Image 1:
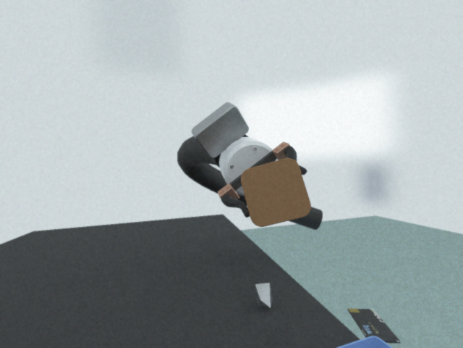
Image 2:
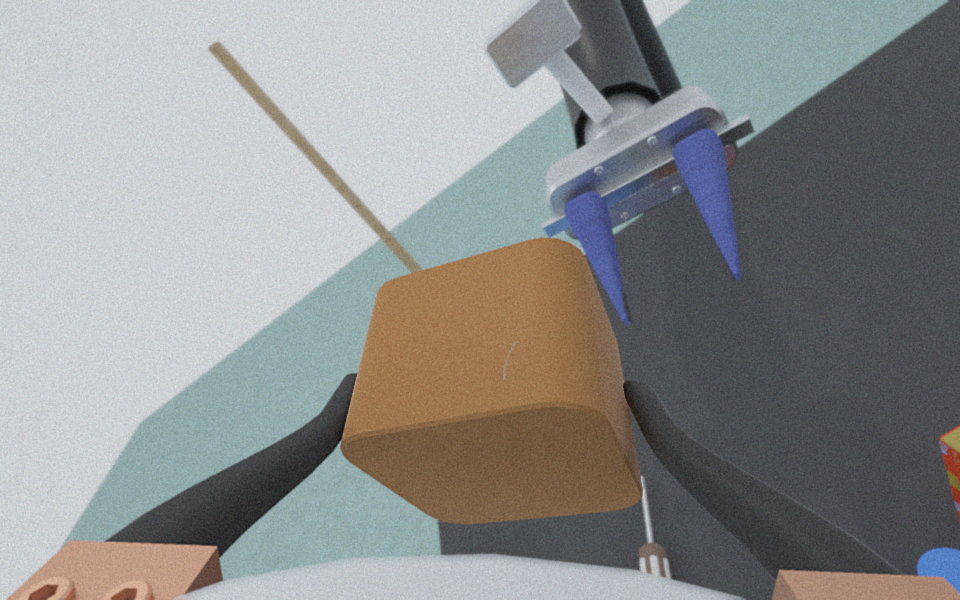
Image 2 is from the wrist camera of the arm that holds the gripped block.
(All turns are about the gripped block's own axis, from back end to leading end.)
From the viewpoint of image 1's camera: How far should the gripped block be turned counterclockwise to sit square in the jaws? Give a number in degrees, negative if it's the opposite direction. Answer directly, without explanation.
22.6
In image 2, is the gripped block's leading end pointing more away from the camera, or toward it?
away
